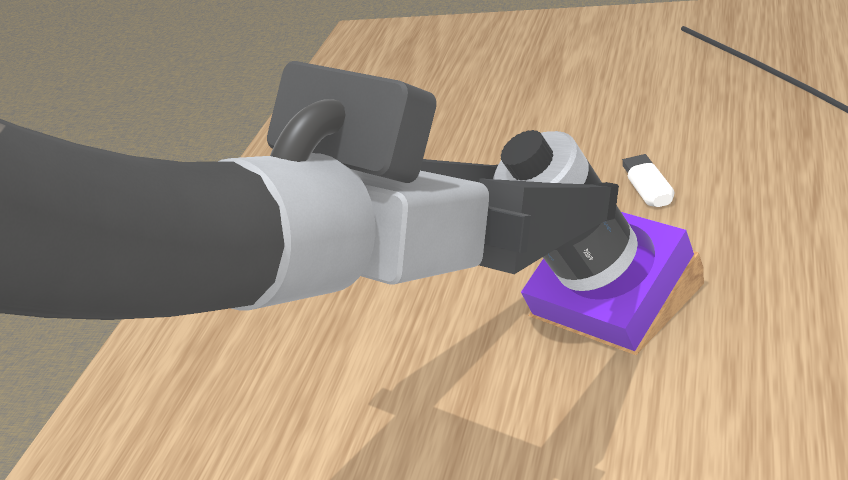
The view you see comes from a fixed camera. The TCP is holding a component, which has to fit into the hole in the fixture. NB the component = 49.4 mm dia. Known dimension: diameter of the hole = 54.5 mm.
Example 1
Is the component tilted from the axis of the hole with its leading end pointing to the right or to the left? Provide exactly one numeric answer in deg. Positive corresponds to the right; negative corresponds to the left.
9
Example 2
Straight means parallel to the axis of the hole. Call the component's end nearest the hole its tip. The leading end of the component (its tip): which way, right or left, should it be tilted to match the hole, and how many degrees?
Left, 9°
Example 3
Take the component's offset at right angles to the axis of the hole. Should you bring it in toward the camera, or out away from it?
Out away from it
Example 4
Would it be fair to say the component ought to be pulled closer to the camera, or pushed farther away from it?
pushed
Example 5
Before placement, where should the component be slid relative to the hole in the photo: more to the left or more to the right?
It should be slid more to the right.
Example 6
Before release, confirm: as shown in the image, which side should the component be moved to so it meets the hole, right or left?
Right
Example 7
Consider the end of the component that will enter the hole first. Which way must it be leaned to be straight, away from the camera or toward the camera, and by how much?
Away from the camera, 8°
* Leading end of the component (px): (598, 258)
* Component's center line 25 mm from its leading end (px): (578, 229)
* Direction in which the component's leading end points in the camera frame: [0.52, 0.63, 0.57]
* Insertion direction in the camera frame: [0.37, 0.61, 0.71]
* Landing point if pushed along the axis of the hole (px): (600, 264)
